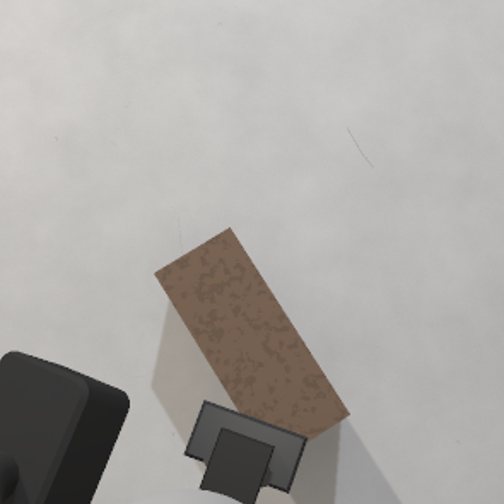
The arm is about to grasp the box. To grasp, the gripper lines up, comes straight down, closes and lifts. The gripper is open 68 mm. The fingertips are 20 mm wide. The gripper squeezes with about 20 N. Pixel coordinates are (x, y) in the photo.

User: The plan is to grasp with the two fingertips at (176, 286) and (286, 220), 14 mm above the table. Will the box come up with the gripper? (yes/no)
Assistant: no
